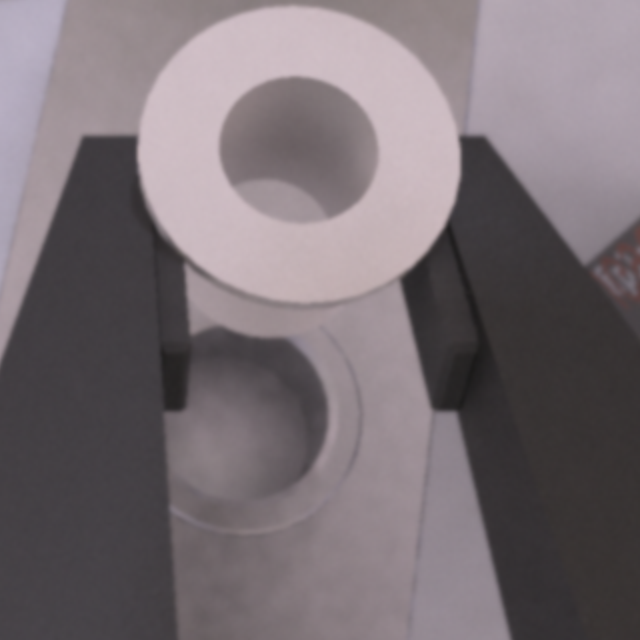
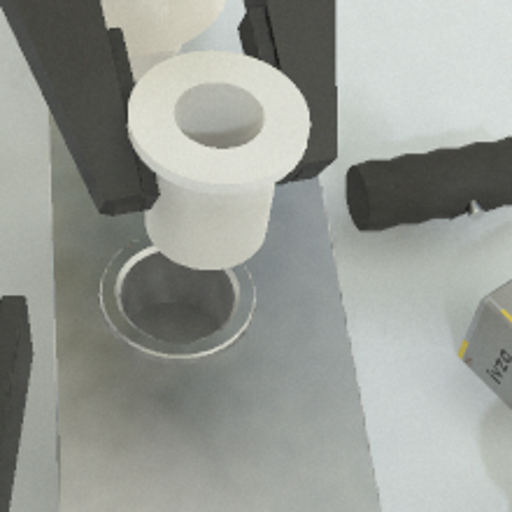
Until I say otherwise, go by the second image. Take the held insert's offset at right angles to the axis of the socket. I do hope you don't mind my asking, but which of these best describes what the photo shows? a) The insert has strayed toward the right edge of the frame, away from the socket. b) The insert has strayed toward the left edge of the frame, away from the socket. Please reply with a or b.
a
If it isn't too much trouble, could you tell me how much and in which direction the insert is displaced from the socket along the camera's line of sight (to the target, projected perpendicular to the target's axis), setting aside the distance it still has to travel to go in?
8.6 mm toward the camera
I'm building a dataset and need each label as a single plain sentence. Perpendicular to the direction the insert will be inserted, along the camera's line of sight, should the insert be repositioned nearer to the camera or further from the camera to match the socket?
It should be repositioned further from the camera.
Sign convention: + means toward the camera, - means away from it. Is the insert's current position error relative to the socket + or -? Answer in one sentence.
The error is +.
